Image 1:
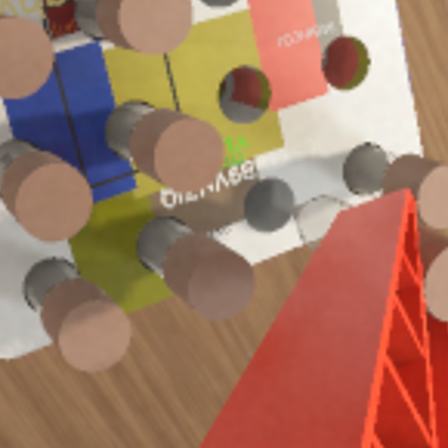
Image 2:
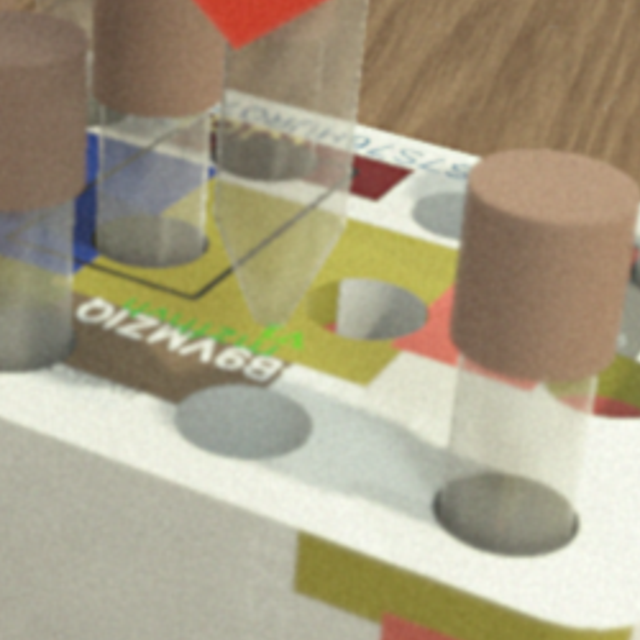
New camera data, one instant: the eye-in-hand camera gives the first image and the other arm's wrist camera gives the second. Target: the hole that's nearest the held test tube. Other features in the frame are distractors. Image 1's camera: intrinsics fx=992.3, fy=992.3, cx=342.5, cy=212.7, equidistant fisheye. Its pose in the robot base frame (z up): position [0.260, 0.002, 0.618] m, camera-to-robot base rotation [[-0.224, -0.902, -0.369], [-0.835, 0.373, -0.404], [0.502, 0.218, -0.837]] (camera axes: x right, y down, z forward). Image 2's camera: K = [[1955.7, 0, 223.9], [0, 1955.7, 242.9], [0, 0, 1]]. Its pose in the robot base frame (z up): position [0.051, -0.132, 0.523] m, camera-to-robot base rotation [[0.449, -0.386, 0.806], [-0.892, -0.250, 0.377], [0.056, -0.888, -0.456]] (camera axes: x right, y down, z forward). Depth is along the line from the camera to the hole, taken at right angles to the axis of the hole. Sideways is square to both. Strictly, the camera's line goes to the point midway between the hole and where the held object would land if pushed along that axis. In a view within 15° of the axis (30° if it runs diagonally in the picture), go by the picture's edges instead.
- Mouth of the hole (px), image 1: (269, 205)
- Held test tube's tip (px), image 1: (298, 211)
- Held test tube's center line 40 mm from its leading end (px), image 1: (407, 260)
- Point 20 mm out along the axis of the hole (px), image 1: (313, 226)
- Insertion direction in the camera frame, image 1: [-0.50, -0.22, 0.84]
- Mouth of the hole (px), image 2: (243, 421)
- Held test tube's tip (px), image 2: (270, 319)
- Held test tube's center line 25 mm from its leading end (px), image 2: (294, 50)
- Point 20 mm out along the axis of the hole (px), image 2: (257, 220)
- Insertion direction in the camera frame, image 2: [-0.06, 0.89, 0.46]
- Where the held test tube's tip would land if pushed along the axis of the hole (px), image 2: (262, 424)
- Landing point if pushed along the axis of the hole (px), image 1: (275, 200)
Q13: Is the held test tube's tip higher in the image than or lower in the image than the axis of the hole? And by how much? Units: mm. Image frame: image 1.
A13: Higher, 1.5 mm
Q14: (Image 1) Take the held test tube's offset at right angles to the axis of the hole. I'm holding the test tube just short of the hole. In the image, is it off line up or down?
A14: up
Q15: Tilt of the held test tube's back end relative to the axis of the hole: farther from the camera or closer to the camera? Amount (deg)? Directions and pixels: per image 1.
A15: Farther, 1°
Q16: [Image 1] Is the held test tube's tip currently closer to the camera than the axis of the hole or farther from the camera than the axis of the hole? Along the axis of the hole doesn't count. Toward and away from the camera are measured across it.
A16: Farther
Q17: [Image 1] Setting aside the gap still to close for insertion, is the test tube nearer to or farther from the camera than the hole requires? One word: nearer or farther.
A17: farther
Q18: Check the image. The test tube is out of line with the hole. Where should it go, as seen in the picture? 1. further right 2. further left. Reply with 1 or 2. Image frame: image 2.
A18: 2
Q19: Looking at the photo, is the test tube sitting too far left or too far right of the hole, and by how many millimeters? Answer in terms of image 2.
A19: Too far right, 1.7 mm
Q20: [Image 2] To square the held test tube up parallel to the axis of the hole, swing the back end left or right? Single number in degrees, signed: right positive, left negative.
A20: -1
